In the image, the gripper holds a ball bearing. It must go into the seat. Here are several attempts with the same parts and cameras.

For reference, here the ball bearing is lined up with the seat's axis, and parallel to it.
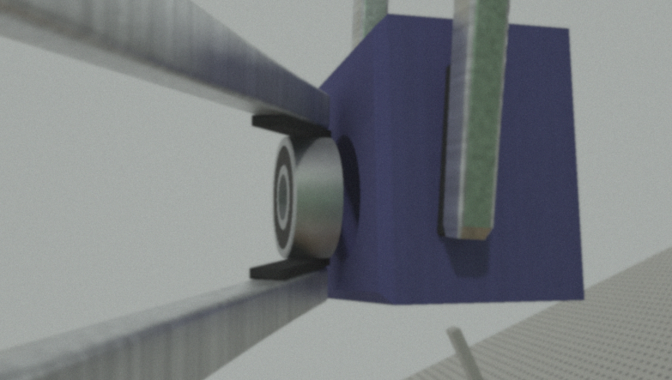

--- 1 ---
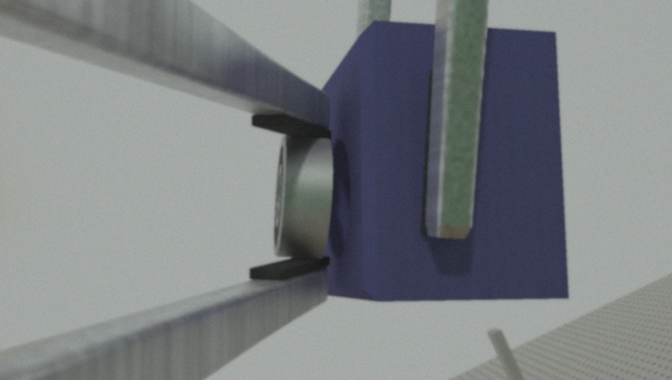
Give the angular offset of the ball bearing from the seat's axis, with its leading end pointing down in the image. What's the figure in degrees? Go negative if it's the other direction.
3
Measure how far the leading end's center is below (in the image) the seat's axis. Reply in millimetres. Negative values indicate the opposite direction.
0.1
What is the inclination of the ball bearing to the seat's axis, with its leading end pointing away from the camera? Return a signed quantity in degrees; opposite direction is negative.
-4
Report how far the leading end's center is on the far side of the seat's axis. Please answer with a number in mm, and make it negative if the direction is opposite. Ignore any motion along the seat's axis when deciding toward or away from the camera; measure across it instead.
-4.8
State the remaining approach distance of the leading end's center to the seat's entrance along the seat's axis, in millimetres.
3.4 mm

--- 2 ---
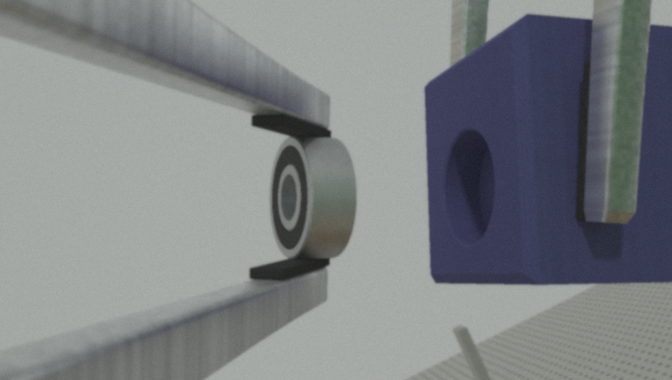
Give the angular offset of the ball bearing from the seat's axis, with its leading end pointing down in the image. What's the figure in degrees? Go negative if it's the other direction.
0
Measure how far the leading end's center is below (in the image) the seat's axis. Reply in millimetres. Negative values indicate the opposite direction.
2.3
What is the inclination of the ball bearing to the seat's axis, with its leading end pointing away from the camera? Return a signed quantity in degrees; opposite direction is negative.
9
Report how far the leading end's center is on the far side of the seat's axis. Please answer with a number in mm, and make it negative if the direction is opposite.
-1.6
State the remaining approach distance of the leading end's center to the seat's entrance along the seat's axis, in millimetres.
27.4 mm

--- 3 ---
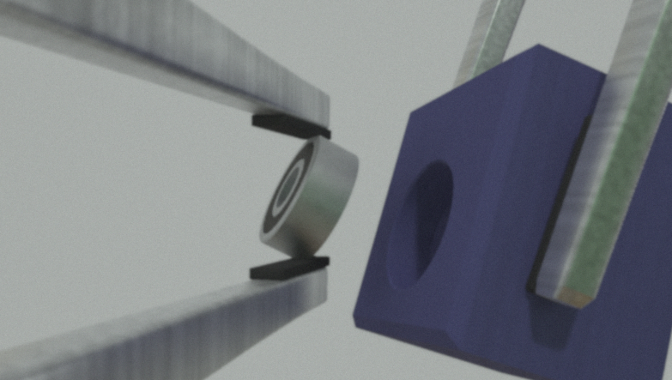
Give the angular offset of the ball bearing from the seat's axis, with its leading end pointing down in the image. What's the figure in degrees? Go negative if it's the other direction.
8
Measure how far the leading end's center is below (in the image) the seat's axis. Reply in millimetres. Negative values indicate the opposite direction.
2.5
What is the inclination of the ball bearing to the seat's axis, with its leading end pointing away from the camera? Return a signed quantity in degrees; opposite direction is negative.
0
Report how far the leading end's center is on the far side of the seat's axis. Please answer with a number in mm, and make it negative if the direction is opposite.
13.6
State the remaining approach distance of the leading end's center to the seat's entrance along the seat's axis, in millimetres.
12.1 mm
